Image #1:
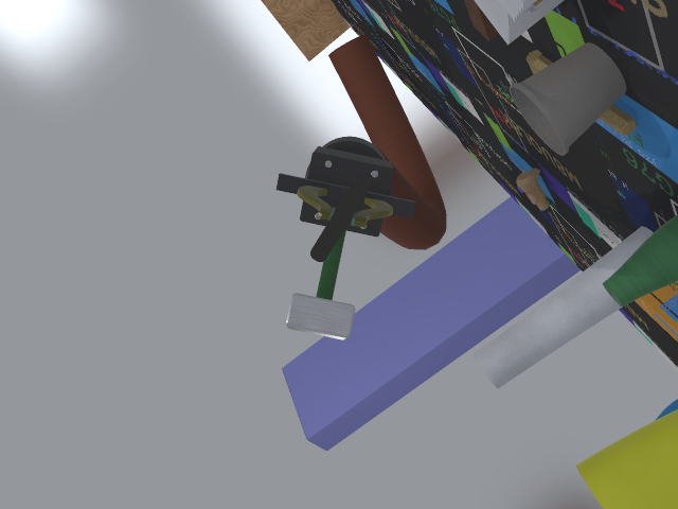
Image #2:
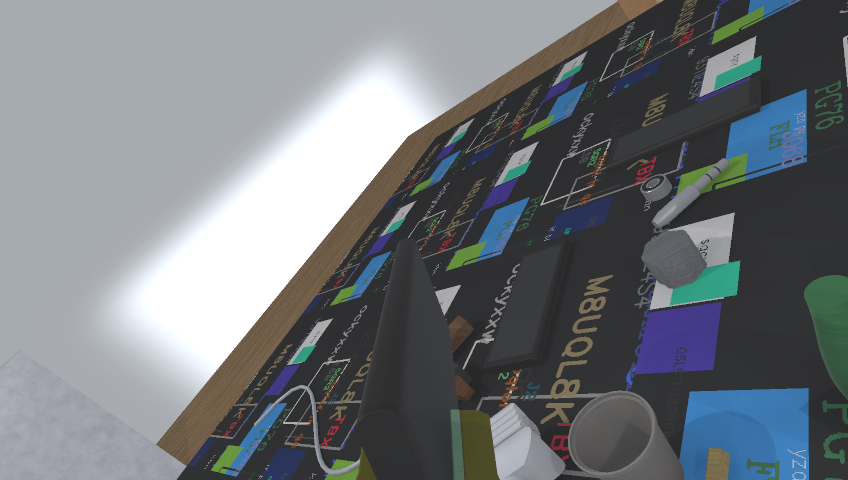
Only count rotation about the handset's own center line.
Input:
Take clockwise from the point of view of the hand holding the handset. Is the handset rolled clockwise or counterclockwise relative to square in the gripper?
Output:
Counterclockwise
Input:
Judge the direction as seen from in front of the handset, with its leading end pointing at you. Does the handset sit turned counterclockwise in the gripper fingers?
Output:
No
